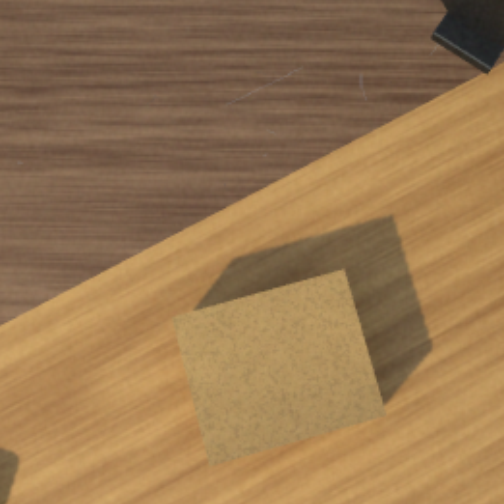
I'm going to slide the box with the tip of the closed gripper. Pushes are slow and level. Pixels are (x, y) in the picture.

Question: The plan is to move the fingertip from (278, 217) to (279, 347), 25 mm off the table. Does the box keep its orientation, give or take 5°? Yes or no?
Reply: Yes
